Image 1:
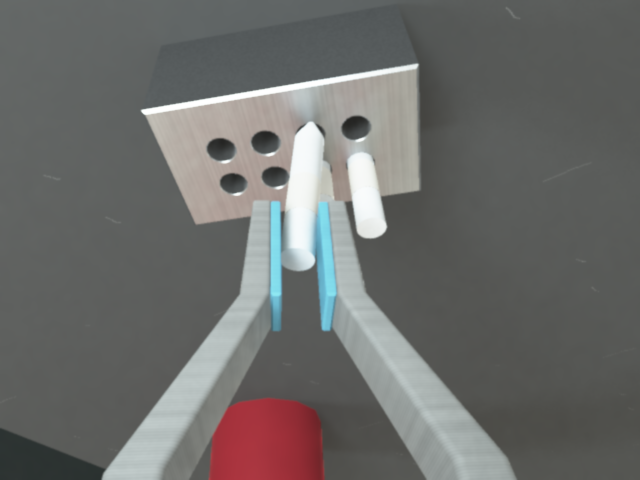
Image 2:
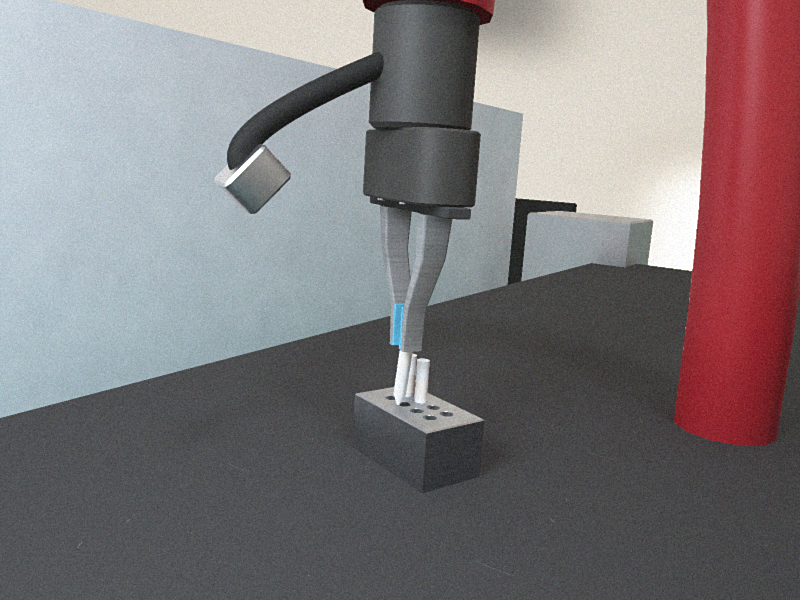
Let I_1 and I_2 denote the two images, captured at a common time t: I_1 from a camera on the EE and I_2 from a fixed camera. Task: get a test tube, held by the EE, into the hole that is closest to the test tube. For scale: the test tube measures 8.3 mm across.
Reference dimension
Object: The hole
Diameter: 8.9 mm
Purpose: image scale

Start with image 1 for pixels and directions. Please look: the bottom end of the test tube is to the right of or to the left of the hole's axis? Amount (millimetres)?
right, 0.4 mm
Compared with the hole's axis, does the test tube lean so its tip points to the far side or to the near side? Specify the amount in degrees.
near side, 1.2 degrees
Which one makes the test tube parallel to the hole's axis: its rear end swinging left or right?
right
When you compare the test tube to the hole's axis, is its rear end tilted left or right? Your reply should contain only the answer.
left
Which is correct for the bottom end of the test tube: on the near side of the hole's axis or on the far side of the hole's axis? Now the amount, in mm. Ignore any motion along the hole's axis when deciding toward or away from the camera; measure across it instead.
near side, 4.2 mm
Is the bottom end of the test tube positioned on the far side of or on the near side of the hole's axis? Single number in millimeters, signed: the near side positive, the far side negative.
4.2
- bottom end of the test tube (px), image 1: [311, 124]
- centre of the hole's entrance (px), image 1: [310, 136]
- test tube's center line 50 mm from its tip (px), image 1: [297, 253]
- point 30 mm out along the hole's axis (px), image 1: [316, 203]
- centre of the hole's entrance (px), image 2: [404, 404]
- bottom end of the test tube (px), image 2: [398, 404]
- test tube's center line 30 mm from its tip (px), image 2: [404, 362]
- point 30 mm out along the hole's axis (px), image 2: [407, 360]
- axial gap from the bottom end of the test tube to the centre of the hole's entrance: 0.3 mm
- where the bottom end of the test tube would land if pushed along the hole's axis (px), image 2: [398, 404]
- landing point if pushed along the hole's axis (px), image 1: [311, 124]
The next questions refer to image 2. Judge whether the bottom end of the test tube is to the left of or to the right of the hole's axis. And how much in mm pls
left, 3.8 mm
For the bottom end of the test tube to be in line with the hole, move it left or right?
right
